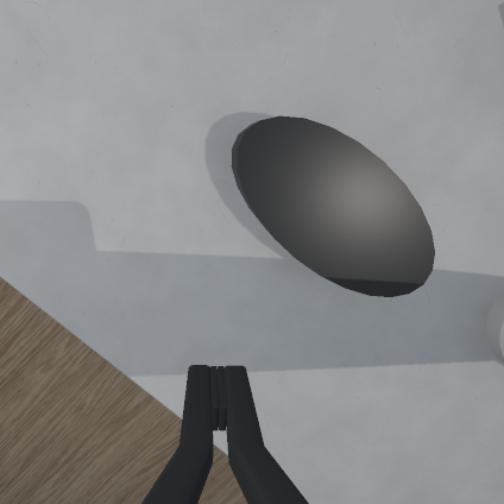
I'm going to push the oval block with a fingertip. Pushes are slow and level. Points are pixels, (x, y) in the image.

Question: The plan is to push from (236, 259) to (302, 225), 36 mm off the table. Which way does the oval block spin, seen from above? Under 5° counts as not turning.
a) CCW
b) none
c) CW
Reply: b
